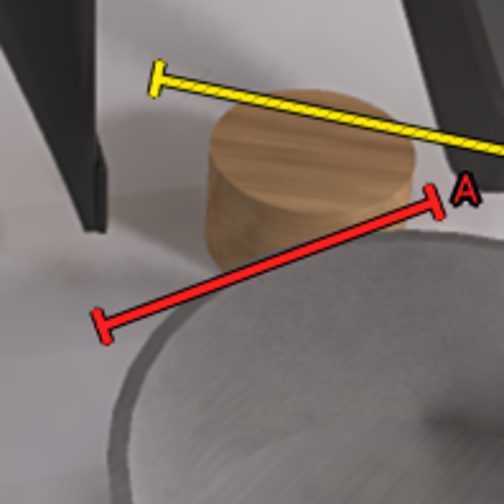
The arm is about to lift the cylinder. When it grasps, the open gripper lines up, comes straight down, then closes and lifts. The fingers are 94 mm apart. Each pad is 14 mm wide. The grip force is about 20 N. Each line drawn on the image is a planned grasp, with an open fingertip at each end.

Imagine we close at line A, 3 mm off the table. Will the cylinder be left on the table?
No.
